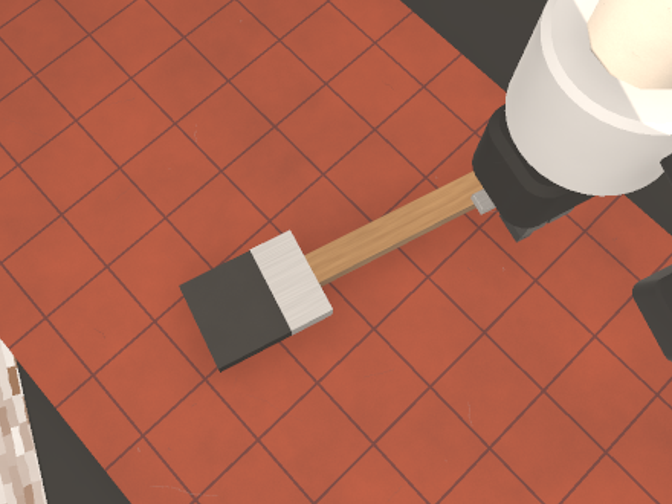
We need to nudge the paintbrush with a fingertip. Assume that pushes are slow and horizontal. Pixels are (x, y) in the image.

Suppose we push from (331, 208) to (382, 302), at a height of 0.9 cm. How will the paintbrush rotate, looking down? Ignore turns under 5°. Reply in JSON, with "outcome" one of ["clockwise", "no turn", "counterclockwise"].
{"outcome": "clockwise"}
